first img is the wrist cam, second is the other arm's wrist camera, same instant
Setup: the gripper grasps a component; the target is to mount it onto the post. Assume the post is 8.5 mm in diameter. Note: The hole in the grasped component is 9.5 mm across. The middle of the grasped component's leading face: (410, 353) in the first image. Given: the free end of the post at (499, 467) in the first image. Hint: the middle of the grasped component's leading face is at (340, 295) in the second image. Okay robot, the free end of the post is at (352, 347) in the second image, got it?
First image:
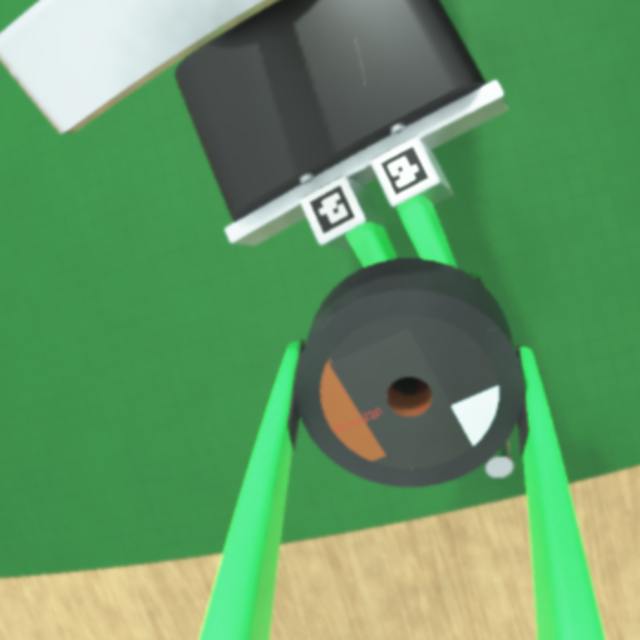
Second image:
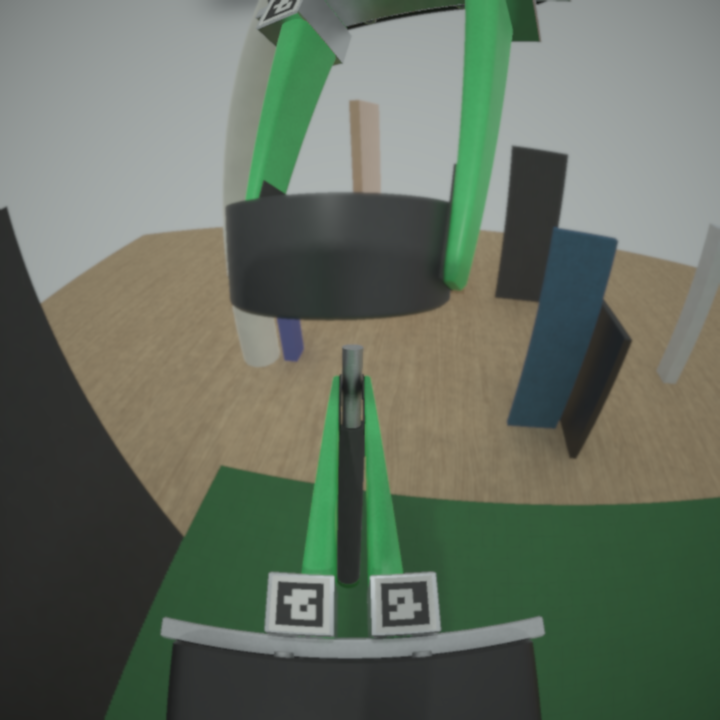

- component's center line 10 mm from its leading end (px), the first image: (409, 373)
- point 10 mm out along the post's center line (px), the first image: (502, 488)
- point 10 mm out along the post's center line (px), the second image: (353, 322)
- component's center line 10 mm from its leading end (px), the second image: (339, 249)
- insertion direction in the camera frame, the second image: [-0.03, 0.96, 0.29]
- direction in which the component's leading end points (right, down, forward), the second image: [0.00, 0.94, 0.34]
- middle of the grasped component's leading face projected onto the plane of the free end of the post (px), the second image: (338, 416)
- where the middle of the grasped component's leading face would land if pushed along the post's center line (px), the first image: (411, 299)
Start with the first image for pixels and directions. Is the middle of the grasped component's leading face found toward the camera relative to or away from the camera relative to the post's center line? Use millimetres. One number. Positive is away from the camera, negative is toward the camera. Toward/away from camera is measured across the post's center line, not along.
-60
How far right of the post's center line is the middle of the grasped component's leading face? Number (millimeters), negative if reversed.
-21
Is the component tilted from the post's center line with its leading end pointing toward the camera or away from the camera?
away
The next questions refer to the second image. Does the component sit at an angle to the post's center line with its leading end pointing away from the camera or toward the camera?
away
